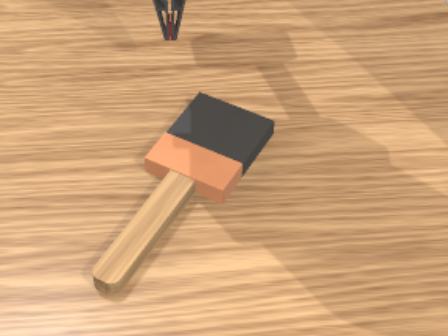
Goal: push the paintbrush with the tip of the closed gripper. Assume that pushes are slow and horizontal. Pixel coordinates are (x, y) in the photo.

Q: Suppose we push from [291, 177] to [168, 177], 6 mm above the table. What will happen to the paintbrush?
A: It slides along with almost no turn.
